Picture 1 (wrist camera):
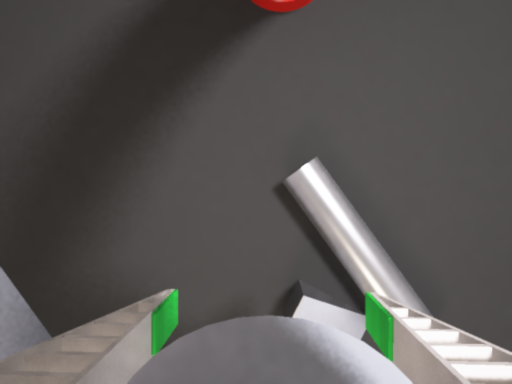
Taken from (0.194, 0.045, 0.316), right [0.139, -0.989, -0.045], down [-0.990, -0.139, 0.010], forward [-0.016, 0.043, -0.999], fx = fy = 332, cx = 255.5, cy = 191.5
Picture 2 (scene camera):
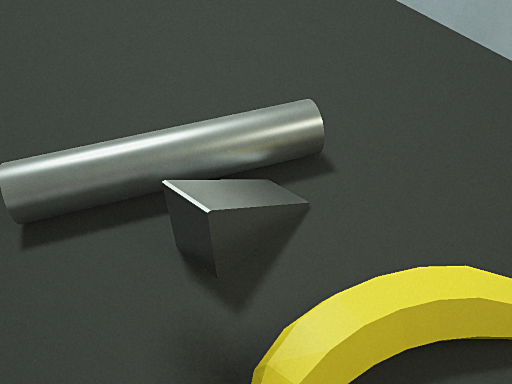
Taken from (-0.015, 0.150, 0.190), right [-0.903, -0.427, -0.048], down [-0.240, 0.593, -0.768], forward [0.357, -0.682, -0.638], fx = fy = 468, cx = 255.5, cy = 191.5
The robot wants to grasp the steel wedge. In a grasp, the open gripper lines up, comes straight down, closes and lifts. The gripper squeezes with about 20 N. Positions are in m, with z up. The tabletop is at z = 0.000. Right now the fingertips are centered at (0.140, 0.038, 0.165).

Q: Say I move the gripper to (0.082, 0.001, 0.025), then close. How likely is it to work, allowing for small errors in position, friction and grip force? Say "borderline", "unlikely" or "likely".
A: unlikely

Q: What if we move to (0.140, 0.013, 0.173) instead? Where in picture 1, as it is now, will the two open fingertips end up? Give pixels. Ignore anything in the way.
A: (229, 321) and (429, 325)

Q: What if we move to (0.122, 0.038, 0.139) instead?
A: (187, 323) and (346, 326)

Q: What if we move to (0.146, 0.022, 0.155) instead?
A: (216, 292) and (394, 295)

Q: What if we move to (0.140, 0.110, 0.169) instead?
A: (23, 285) and (206, 288)
